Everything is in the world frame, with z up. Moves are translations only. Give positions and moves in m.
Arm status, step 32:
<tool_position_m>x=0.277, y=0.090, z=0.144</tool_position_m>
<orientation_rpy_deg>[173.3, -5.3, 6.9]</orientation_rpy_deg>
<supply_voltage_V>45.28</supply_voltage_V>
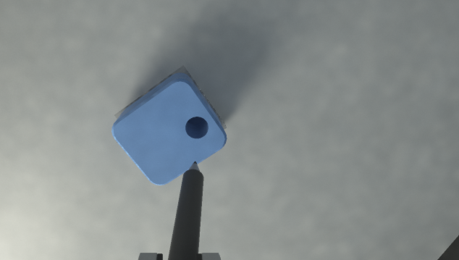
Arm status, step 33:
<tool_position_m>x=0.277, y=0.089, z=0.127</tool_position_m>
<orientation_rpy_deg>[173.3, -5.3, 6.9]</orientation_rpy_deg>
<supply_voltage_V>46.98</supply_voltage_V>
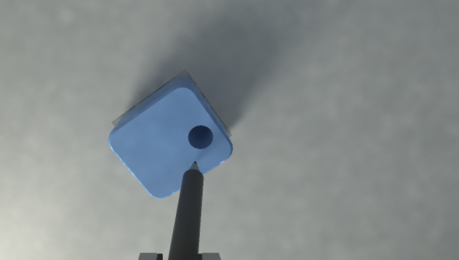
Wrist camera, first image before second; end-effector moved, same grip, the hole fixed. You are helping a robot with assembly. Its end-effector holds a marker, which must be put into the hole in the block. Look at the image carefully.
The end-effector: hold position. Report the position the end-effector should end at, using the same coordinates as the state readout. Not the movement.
x=0.277, y=0.089, z=0.127
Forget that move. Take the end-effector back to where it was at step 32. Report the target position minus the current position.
x=0.000, y=0.001, z=0.017
